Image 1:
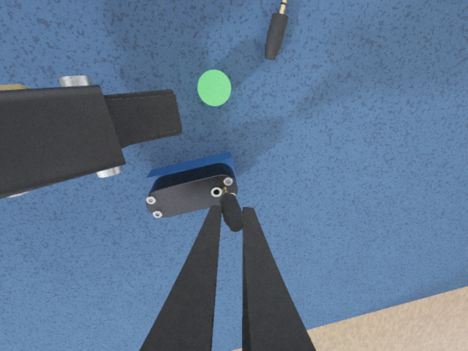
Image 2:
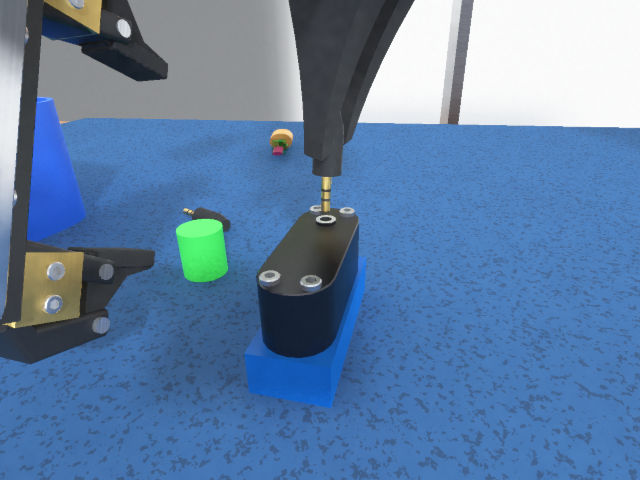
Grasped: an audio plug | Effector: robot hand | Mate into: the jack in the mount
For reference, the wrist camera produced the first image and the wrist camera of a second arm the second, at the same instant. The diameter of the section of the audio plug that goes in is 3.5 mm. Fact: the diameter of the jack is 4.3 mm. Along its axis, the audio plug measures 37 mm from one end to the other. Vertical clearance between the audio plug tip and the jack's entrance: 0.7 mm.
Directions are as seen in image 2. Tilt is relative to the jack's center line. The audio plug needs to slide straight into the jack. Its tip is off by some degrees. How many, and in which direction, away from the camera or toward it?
4 degrees, toward the camera.
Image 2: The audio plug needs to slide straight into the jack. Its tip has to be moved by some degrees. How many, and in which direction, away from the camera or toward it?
4 degrees, away from the camera.
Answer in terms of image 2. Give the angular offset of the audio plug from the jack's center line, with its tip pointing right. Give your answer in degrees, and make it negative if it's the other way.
-3
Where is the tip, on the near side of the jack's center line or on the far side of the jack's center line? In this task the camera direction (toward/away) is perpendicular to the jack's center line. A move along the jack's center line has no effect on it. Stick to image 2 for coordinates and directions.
far side
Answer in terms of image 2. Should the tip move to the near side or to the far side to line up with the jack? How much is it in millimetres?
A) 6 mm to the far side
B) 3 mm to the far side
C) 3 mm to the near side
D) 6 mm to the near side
D
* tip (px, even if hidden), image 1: [224, 188]
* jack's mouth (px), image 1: [216, 192]
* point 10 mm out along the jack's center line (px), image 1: [217, 200]
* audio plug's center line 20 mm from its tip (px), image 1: [230, 206]
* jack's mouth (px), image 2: [325, 219]
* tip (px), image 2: [325, 211]
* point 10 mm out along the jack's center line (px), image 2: [325, 192]
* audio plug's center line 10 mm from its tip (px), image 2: [326, 184]
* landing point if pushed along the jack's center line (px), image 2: [325, 213]
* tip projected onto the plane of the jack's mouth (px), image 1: [224, 188]
